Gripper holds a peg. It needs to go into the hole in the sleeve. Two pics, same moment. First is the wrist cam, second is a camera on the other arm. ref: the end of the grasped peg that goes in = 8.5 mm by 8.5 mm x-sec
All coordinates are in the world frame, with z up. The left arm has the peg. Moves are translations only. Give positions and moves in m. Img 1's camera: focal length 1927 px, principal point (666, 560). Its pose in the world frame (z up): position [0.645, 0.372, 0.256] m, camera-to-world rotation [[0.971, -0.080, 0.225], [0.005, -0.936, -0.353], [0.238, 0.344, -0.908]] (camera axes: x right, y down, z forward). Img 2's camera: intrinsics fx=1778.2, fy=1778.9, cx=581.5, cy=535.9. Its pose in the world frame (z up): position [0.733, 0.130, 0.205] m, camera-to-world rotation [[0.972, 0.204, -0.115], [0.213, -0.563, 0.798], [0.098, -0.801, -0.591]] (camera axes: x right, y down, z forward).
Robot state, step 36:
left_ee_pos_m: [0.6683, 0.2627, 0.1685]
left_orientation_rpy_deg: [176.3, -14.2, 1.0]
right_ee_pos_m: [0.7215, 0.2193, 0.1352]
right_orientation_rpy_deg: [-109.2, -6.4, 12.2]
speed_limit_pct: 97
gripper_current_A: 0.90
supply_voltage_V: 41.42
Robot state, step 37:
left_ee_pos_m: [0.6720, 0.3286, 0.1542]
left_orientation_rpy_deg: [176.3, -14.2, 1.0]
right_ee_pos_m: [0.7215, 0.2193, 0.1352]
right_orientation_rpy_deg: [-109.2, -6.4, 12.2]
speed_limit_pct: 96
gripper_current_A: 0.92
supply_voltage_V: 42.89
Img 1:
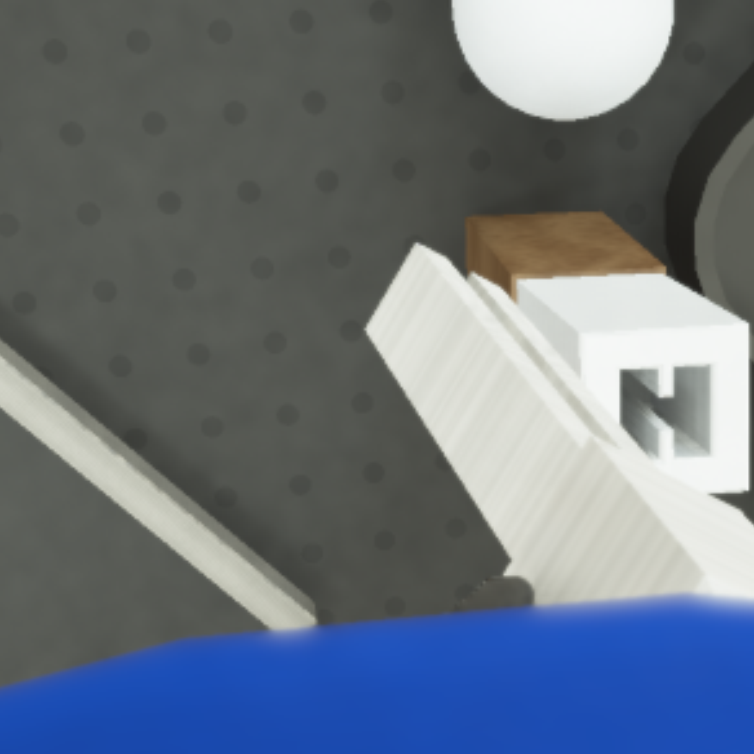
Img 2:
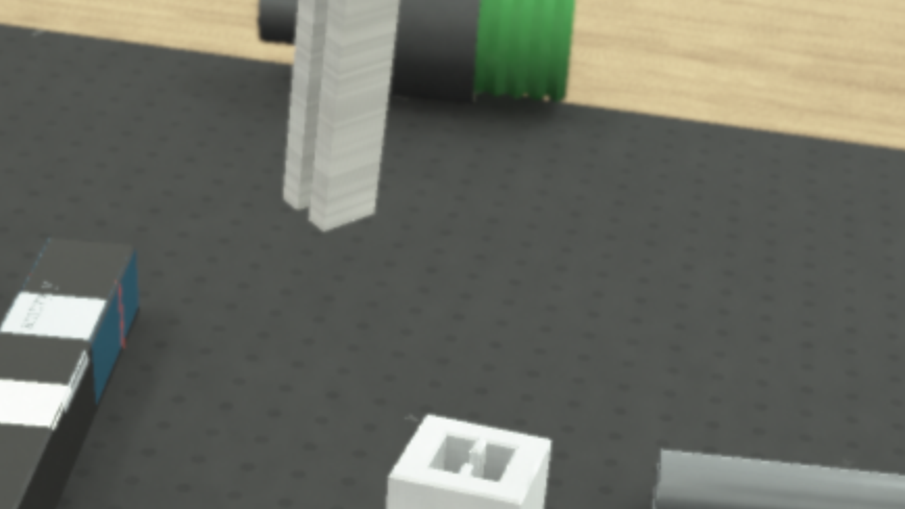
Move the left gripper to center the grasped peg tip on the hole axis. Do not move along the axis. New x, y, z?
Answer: [0.6978, 0.3129, 0.1553]
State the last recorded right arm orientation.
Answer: [-109.2, -6.4, 12.2]
